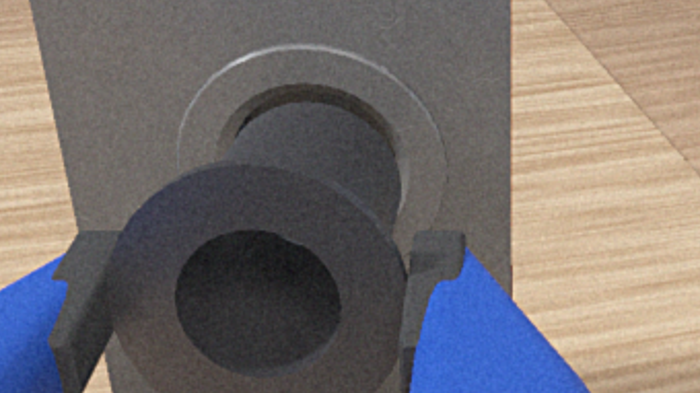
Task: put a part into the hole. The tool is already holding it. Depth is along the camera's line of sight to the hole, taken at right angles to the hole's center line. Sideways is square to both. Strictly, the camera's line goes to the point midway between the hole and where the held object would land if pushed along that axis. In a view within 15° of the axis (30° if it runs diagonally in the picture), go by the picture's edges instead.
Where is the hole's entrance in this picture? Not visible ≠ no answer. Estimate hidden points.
(312, 172)

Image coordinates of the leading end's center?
(312, 186)

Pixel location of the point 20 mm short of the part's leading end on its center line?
(283, 250)

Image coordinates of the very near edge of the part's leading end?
(339, 107)

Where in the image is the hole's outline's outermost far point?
(290, 238)

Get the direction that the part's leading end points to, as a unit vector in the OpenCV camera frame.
[0.01, -0.36, 0.93]

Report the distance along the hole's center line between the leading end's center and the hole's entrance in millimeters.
11.5 mm

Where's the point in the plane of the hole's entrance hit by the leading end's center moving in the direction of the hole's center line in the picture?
(325, 147)

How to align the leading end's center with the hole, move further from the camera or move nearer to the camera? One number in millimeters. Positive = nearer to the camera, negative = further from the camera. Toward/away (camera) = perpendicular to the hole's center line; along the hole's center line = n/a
-4.6

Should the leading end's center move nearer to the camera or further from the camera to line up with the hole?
further

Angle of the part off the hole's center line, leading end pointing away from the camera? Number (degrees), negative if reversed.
+7

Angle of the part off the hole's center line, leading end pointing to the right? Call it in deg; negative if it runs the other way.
+3

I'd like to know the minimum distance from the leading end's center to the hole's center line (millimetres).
4.6
